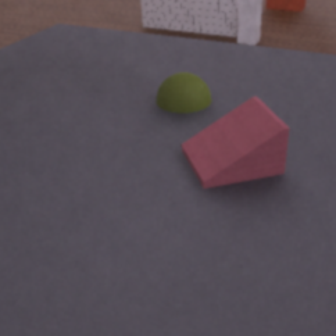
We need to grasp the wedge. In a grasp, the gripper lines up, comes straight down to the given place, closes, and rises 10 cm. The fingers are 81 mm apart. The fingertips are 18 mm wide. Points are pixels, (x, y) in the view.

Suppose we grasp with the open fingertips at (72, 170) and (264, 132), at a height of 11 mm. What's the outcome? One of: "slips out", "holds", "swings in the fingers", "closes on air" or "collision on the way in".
collision on the way in
